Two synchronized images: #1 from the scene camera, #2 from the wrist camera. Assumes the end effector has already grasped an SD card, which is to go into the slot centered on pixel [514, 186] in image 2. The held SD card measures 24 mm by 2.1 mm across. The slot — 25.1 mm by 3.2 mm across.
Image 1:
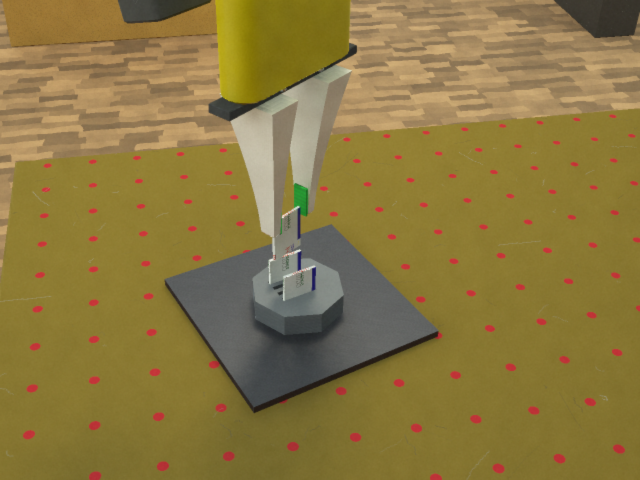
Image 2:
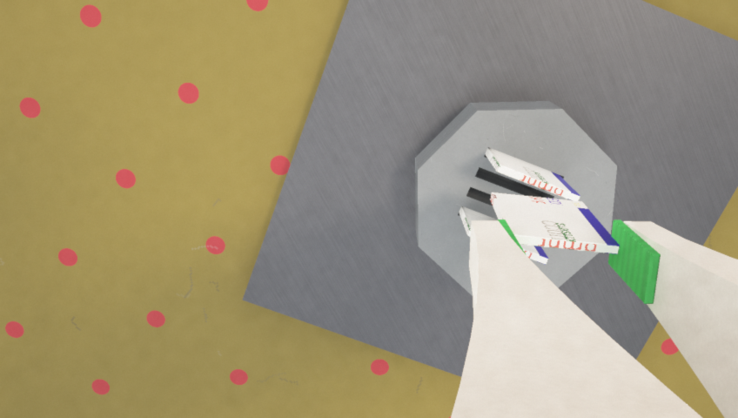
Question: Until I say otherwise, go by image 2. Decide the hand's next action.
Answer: Tilt the SD card's tail end 2° right, pivoting on its leading end. Turn it 16° clockwise, as seen from its tail end. Shift the SD card 1 mm left and 3 mm down in the image. Then guide it straight in.

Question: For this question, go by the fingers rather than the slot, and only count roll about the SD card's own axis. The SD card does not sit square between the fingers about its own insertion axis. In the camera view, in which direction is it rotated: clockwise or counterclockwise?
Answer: Clockwise

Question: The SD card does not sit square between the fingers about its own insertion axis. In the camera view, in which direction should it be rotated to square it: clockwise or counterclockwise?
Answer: Counterclockwise

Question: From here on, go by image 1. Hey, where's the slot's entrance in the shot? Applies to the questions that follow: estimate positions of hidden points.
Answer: (289, 282)

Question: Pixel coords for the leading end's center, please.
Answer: (287, 252)

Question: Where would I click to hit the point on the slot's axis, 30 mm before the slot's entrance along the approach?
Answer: (289, 247)

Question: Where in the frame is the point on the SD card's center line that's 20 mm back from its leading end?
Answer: (286, 228)

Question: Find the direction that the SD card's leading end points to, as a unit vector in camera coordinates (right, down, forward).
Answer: [-0.01, 0.79, 0.62]

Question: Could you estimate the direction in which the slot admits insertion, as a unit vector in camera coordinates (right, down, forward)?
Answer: [-0.02, 0.81, 0.59]

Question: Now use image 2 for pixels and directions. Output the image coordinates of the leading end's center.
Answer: (536, 200)

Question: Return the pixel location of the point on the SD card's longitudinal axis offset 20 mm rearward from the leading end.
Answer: (552, 225)

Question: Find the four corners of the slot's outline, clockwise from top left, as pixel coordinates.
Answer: (479, 167), (554, 196), (550, 205), (474, 176)

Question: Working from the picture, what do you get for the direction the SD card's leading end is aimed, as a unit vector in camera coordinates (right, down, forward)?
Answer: [0.06, -0.31, 0.95]

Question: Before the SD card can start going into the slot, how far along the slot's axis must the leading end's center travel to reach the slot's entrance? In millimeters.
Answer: 24 mm

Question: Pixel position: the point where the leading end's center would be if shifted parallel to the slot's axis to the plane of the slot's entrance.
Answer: (517, 176)

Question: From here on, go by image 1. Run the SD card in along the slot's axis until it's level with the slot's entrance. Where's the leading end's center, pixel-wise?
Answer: (286, 280)

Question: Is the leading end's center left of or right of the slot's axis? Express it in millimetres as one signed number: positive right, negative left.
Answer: -2
